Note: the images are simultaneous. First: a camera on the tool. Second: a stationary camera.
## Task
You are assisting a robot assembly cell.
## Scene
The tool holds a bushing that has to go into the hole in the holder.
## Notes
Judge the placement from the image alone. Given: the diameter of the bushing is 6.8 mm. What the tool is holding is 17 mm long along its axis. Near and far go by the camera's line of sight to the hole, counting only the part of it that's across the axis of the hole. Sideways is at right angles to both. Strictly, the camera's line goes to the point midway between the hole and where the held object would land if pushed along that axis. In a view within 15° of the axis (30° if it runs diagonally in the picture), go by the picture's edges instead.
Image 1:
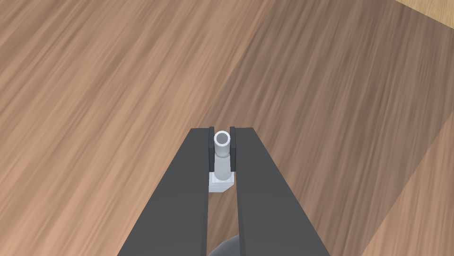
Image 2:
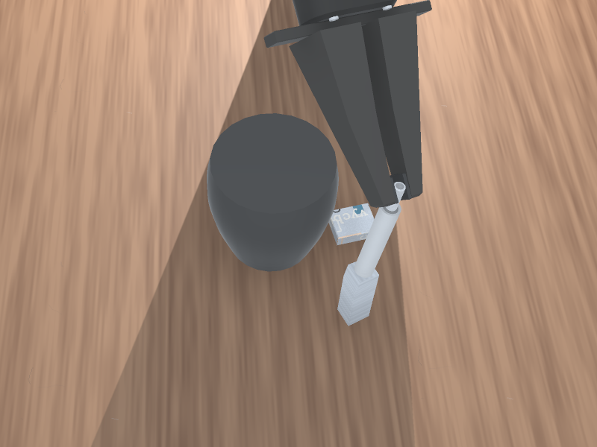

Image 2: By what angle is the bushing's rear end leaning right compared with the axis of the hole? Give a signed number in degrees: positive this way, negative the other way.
0
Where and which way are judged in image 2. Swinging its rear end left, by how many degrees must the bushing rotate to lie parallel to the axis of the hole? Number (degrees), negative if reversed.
0
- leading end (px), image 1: [222, 149]
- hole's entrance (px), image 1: [222, 148]
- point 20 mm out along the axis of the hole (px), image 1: [222, 135]
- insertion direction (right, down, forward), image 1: [-0.01, 0.31, 0.95]
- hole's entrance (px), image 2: [390, 207]
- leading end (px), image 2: [391, 206]
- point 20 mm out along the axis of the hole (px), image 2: [401, 184]
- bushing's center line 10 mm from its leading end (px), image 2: [396, 194]
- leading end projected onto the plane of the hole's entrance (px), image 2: [390, 206]
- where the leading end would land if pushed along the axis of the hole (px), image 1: [222, 149]
